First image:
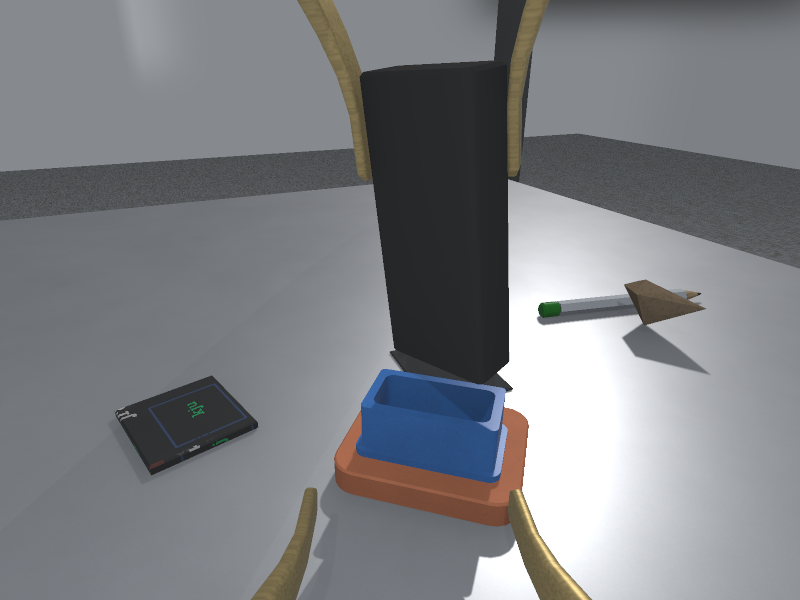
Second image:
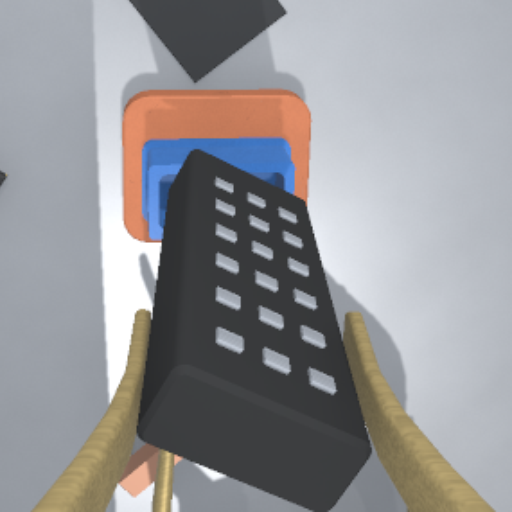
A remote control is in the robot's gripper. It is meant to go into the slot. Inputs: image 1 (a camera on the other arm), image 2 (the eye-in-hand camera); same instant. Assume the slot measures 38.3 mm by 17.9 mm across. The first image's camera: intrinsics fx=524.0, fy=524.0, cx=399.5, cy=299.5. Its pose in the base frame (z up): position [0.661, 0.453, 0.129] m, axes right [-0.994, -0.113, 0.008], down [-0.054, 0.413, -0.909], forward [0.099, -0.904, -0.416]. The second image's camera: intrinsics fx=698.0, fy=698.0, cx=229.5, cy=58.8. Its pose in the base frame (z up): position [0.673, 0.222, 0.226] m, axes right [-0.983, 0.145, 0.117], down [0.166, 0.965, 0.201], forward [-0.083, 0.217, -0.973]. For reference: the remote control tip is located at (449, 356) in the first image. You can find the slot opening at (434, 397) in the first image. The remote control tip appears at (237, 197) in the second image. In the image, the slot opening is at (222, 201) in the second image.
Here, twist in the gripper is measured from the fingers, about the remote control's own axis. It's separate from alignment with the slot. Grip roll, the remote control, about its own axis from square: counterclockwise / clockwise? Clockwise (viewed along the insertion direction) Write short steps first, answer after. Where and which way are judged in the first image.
Across its tip, its midline runs from (409, 340) to (494, 373)
Square in the fingers, that would run from (398, 352) to (503, 359)
So it's rolled about 27° clockwise
Answer: clockwise
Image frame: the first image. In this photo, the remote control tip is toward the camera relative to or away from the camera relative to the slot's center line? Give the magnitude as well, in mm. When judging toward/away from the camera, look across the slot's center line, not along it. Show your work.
The first image: tip at (449, 356), slot at (434, 397)
The second image: tip at (237, 197), slot at (222, 201)
Let g be the gap along the axis, d the offset away from the first image's camera, and s the offset to the right in the first image
s ≈ 4.1 mm
In the first image it looks 13.6 mm out along the axis: 0.82 g + 0.57 d - 0.01 s = 13.6
In the second image it looks 0.1 mm out along the axis: 0.4 g - 0.91 d + 0.07 s = 0.1
Solving: g = 12.6 mm, d = 5.8 mm
Answer: 5.8 mm away
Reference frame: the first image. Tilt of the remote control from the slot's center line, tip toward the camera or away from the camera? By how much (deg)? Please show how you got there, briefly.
If it were straight, the remote control would be seen about 59° from end-on
It's seen about 56° from end-on
Its back end leans 59 - 56 = 3° toward the camera, so its tip points away from the camera
Answer: 3° away
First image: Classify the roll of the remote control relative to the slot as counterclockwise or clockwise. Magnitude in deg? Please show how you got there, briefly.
Across its tip, its midline runs from (409, 340) to (494, 373)
Matched to the slot, that would run from (398, 352) to (503, 359)
So it's rolled about 27° clockwise
Answer: 27° clockwise
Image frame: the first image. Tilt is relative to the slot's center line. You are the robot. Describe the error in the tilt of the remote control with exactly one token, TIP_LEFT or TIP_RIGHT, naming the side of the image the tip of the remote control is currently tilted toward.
TIP_RIGHT
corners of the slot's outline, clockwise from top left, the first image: (387, 373), (496, 391), (489, 423), (371, 402)
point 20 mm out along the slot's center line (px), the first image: (437, 344)
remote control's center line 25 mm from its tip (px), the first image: (444, 288)
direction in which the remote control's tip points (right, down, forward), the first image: [0.10, 0.88, 0.46]
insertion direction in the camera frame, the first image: [-0.01, 0.91, 0.42]
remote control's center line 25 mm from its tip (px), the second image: (241, 243)
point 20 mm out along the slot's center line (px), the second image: (229, 230)
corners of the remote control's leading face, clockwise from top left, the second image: (194, 149), (304, 202), (278, 242), (170, 191)
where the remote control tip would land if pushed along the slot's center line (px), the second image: (232, 180)
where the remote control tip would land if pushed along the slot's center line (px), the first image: (447, 387)
